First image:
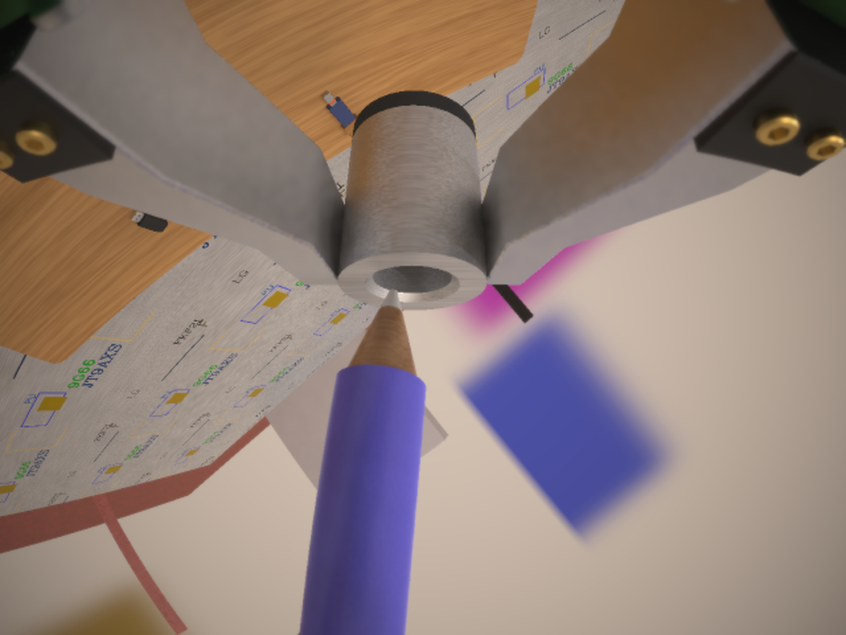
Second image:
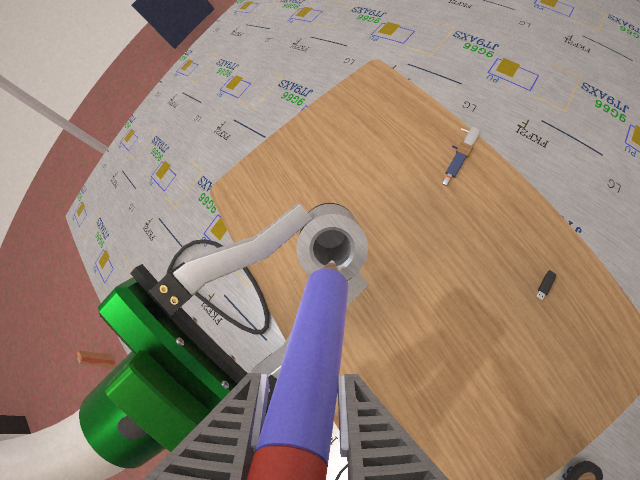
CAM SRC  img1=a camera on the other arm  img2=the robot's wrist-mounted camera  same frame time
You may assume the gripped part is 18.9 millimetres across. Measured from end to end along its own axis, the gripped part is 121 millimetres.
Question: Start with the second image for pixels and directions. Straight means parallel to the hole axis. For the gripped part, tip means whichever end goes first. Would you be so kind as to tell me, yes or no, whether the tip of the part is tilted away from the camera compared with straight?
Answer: No

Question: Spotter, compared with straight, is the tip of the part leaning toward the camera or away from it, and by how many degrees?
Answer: Toward the camera, 11°

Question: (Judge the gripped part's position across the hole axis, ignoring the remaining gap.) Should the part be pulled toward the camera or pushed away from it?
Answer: pulled

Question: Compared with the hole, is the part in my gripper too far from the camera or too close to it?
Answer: It's too far from the camera.

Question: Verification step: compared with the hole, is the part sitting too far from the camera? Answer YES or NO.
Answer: YES

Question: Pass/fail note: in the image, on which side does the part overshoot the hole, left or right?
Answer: Left

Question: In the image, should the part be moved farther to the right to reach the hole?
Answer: Yes

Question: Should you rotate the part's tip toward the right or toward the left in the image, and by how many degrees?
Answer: Toward the left, 9°

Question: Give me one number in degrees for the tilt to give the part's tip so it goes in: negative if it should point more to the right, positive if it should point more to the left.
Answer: +9°
